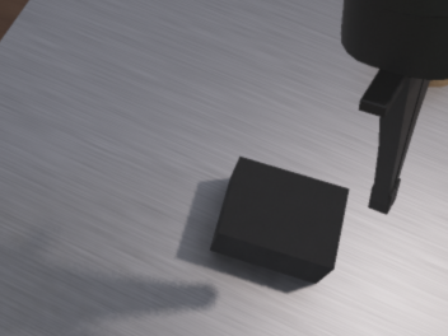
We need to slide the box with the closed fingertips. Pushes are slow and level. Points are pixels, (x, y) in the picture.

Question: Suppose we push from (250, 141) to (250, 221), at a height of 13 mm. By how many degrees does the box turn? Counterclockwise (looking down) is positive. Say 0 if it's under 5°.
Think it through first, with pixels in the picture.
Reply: In the picture, it goes mostly down.
The center of mass is at (278, 220).
The push's line passes left of the center of mass.
Pushing down, left of the center of mass, turns it counterclockwise.
Answer: 33
